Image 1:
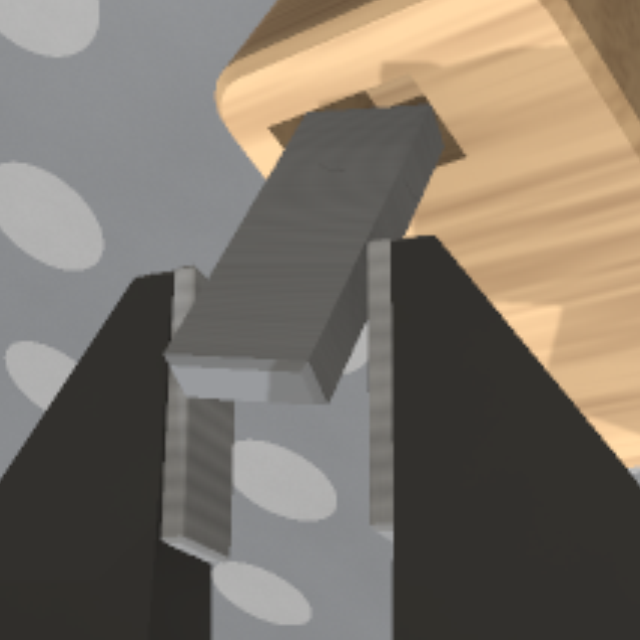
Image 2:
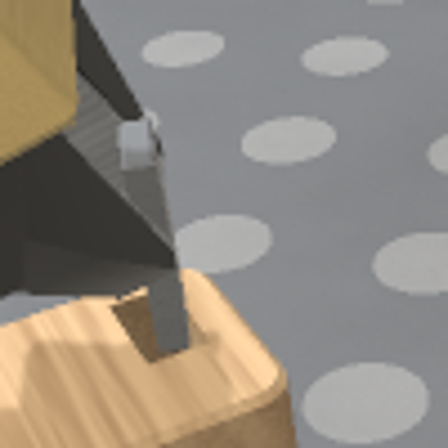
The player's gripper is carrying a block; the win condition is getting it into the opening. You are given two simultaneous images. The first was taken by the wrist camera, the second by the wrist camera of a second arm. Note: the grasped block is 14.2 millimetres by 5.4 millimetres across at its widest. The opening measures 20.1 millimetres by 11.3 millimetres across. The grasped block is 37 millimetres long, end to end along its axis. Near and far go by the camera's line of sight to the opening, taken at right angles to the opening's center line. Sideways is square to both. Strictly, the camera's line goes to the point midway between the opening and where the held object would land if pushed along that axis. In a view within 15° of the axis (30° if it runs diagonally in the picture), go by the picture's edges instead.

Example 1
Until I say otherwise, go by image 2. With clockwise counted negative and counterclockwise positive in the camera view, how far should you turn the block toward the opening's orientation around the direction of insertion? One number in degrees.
+18°
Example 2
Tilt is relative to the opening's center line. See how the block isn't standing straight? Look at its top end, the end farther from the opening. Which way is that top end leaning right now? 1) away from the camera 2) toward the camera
2
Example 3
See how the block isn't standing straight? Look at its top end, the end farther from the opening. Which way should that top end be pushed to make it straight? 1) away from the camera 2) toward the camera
1
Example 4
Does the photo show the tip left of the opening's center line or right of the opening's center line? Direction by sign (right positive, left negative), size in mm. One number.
2
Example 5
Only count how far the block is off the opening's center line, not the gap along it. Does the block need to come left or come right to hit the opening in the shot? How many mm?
Left, 2 mm
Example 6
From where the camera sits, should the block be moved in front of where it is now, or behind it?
behind
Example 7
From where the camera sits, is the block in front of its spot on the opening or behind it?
in front
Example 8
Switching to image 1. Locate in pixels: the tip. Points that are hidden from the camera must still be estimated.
(376, 125)
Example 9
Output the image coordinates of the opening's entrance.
(364, 142)
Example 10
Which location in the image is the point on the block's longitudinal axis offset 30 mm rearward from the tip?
(271, 327)
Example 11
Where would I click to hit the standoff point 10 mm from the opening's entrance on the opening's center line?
(329, 201)
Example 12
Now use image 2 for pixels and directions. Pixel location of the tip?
(173, 327)
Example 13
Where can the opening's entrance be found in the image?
(158, 323)
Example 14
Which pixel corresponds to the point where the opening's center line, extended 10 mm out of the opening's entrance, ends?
(149, 275)
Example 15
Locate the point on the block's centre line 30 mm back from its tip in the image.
(143, 178)
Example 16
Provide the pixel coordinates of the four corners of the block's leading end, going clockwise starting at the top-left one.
(159, 307), (182, 303), (187, 348), (164, 352)
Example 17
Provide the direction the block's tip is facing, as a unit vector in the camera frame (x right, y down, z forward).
[0.08, 0.81, 0.59]
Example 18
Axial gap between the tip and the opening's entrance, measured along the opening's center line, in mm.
0 mm
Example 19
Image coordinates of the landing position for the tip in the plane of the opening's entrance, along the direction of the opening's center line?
(173, 329)
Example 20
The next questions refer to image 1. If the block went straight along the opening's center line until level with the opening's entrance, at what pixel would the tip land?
(378, 122)
